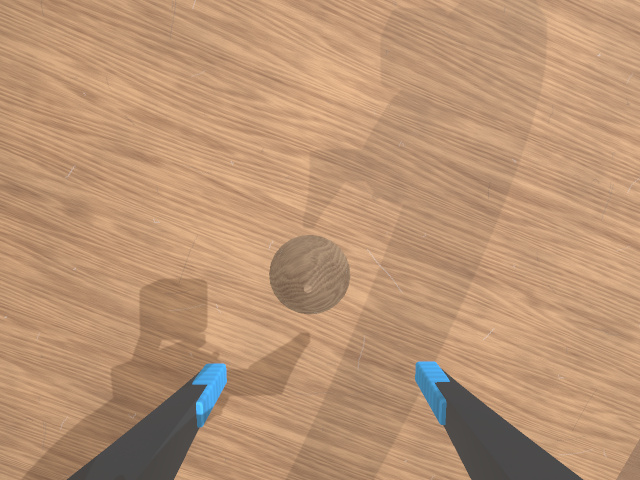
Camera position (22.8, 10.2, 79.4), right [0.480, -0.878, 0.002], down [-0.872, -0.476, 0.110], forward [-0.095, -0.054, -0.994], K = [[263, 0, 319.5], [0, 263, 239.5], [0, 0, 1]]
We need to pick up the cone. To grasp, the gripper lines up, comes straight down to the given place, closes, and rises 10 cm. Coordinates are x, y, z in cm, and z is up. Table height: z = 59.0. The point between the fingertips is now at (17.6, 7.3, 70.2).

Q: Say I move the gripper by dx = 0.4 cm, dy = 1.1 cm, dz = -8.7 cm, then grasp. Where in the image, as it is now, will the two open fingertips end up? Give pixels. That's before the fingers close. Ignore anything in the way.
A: (258, 284) and (359, 283)

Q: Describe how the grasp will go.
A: It slips out of the fingers as they lift.

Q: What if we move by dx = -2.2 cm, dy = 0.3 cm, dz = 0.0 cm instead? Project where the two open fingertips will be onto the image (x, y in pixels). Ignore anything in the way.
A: (194, 416) and (378, 414)

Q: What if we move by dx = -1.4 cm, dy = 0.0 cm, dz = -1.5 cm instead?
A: (224, 378) and (386, 376)

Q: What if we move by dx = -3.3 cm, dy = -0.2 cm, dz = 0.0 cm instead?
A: (194, 446) and (376, 444)

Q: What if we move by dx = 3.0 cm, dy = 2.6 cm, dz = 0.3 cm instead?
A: (192, 273) and (396, 271)

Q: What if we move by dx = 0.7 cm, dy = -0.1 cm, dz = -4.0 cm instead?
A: (262, 316) and (396, 314)

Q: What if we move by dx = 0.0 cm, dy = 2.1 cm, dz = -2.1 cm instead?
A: (201, 324) and (358, 322)

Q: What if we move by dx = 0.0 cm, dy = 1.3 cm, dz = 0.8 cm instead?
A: (184, 371) and (391, 369)

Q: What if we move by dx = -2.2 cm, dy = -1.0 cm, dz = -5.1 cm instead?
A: (256, 359) and (378, 358)
